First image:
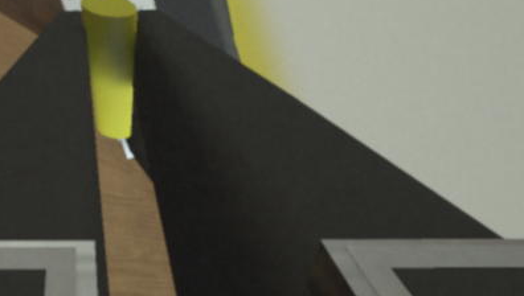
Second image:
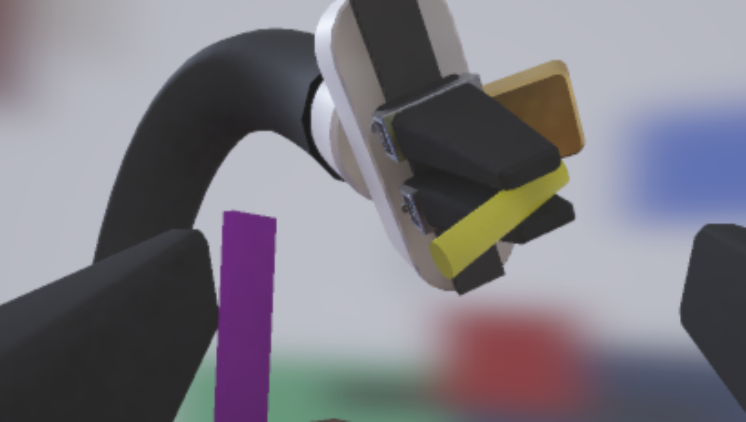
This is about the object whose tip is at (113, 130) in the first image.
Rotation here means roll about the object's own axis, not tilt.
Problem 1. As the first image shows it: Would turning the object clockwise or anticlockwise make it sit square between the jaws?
anticlockwise
